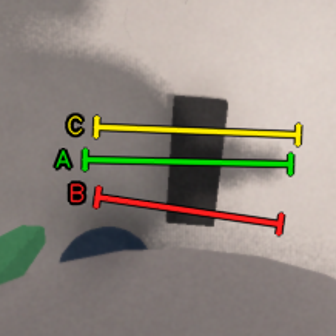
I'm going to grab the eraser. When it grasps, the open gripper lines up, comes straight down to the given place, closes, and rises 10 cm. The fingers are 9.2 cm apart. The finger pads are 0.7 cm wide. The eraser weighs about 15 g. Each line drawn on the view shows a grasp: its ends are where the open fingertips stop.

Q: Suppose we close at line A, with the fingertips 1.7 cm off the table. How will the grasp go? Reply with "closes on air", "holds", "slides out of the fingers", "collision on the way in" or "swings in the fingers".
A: closes on air
